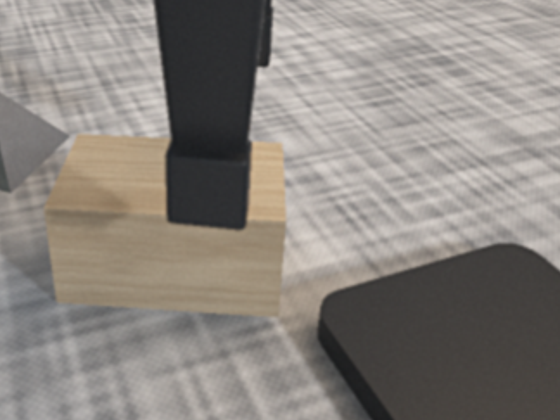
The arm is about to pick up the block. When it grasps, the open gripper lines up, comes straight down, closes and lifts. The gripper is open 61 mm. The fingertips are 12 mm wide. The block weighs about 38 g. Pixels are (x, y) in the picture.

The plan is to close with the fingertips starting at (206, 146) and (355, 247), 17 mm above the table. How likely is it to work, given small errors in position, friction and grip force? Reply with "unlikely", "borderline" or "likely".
unlikely
